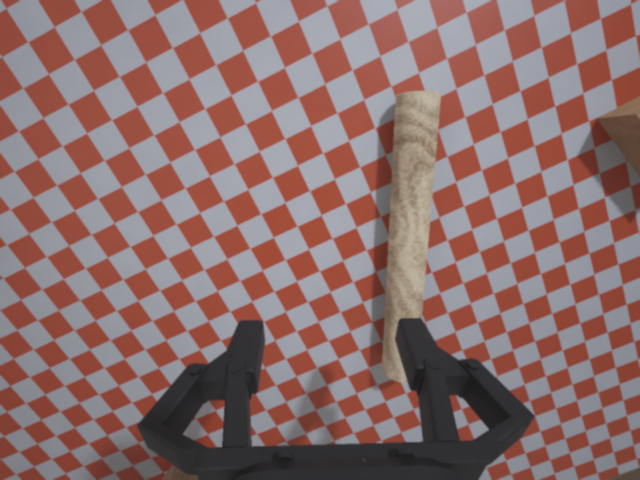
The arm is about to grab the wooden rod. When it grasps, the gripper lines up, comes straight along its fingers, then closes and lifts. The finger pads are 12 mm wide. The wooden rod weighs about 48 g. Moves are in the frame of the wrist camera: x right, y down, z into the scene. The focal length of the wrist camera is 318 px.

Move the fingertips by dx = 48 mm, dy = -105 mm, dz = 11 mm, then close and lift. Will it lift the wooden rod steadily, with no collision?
No
